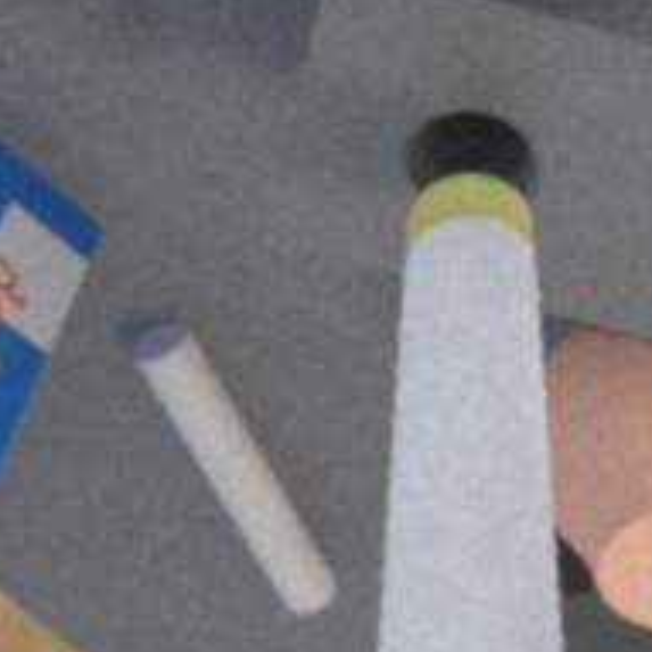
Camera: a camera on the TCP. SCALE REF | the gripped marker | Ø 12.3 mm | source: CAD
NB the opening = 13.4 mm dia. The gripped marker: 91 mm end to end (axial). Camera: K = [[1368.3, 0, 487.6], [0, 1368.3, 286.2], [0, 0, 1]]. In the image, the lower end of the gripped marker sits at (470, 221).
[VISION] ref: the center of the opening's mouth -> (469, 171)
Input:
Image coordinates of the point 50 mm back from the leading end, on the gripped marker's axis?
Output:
(470, 610)
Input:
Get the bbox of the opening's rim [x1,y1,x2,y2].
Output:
[407, 115, 532, 223]
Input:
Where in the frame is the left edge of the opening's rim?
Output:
(407, 168)
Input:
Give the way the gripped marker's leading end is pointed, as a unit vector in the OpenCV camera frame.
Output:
[-0.01, -0.58, 0.81]
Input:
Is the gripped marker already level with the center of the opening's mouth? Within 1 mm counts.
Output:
no
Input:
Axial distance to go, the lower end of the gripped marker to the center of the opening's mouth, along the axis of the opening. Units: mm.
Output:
11 mm
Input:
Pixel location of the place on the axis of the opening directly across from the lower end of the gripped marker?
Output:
(466, 229)
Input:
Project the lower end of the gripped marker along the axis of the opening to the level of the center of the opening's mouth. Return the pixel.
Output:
(473, 163)
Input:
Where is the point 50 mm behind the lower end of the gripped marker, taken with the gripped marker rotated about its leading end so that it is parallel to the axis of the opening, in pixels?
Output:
(451, 610)
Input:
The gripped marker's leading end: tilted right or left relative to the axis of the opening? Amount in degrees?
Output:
left, 1°
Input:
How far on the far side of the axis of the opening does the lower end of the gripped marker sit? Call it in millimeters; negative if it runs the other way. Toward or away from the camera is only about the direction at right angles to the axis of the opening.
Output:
-1
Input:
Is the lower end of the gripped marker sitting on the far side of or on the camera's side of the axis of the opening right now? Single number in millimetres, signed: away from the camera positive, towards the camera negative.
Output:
-1
